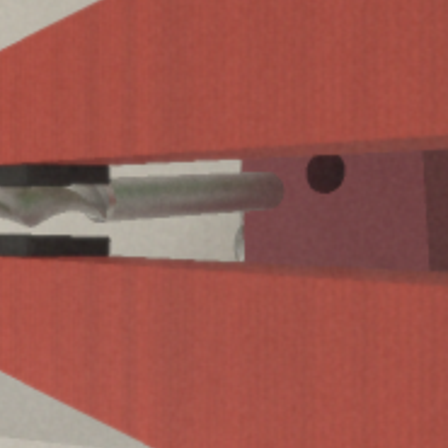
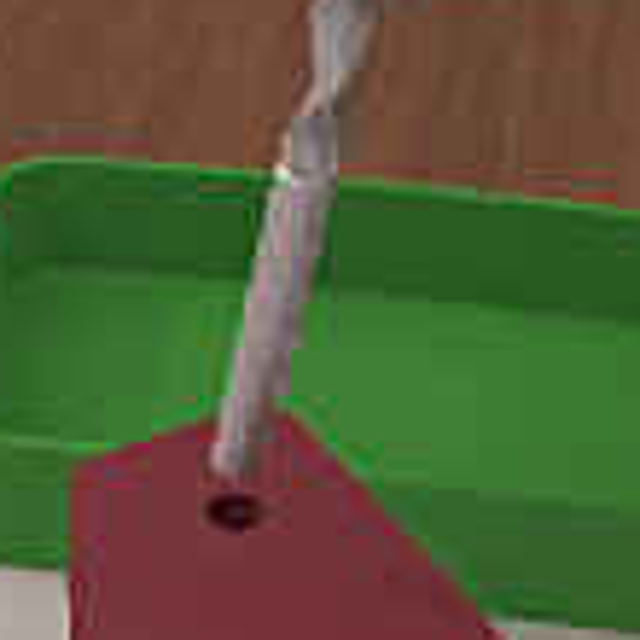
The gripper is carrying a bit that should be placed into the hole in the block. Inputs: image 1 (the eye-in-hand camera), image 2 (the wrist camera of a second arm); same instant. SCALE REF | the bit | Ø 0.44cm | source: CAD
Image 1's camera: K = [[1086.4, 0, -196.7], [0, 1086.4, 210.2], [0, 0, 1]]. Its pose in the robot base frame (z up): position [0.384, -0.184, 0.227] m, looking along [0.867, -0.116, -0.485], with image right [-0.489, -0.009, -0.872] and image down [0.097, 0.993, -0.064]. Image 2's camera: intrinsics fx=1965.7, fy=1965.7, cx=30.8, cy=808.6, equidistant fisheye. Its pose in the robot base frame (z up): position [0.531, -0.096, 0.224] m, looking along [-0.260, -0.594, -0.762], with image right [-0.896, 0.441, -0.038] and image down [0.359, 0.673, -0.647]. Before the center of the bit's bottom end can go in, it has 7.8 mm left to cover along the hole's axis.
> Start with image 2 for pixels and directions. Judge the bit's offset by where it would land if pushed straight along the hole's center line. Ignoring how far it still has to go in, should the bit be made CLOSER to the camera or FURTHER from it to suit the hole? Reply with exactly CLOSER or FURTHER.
FURTHER

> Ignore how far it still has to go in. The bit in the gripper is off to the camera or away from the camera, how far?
To the camera, 3.1 mm.

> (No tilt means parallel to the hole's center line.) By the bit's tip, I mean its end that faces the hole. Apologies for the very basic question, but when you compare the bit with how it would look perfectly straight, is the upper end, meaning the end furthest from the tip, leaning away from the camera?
No

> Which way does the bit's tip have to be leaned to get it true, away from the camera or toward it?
Toward

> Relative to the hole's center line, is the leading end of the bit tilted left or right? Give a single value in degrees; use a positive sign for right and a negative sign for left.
-8

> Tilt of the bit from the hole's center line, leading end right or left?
Left
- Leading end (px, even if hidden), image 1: [268, 190]
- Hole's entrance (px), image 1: [325, 172]
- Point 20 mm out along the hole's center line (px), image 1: [205, 156]
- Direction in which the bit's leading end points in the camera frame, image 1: [0.82, -0.04, 0.58]
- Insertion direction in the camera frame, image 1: [0.87, 0.06, 0.49]
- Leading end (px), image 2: [235, 464]
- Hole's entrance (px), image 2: [235, 511]
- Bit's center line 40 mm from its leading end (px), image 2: [335, 48]
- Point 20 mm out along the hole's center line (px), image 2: [243, 321]
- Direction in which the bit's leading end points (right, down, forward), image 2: [-0.10, 0.60, 0.80]
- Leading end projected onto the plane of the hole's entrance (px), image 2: [232, 535]
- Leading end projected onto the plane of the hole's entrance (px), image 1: [312, 195]
